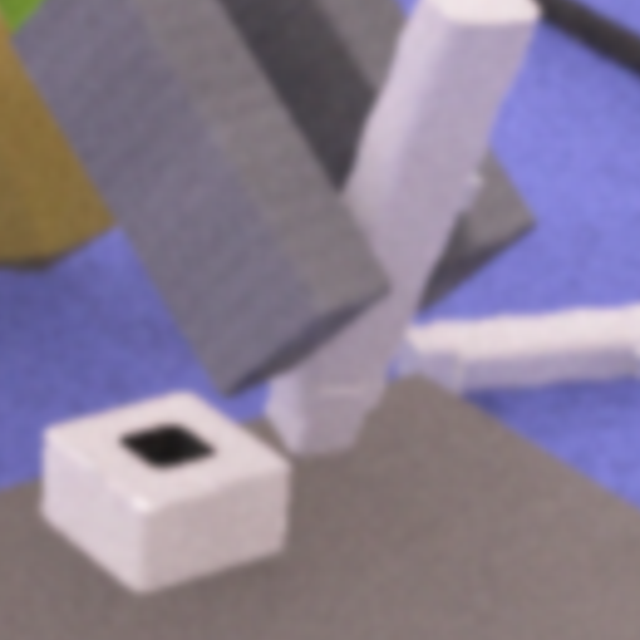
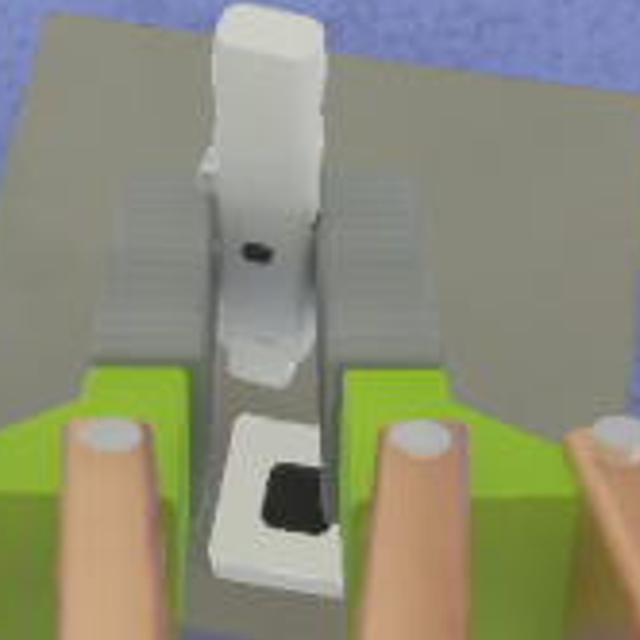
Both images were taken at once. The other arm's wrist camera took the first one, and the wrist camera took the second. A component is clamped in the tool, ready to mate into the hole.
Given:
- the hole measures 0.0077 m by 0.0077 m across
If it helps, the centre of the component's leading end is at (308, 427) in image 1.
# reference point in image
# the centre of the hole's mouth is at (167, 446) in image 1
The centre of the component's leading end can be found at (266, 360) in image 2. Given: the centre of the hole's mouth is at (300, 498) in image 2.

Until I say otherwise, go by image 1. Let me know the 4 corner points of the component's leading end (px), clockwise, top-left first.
(261, 406), (322, 398), (355, 449), (293, 458)
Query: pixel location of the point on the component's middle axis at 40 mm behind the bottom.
(446, 88)
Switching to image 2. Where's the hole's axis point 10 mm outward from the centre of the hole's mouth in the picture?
(299, 476)
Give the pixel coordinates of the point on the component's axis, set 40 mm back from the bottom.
(268, 103)
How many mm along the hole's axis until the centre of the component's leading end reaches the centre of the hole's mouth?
7 mm
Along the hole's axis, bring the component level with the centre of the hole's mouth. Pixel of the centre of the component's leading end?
(267, 378)
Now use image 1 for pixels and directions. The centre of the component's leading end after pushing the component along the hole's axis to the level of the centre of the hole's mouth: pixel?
(302, 491)
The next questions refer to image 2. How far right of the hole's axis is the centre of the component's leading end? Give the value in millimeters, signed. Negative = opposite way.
-3
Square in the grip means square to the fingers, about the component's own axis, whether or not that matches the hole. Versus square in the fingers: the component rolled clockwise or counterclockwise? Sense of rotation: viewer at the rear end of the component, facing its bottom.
Clockwise
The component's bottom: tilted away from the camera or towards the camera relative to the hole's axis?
Towards
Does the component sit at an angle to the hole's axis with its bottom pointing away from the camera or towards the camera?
Towards
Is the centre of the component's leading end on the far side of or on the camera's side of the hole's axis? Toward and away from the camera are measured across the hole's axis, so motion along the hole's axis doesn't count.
Far side
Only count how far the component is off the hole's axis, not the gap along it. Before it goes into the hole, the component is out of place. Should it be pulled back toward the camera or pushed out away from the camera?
Pulled back
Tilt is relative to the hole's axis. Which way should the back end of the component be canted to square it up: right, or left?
It should be canted left.
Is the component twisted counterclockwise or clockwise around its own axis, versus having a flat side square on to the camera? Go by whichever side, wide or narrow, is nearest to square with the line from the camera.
Clockwise
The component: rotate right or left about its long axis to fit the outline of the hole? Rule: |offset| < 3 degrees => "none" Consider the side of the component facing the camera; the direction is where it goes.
Right
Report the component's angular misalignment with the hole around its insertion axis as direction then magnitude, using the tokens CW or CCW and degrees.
CW 7
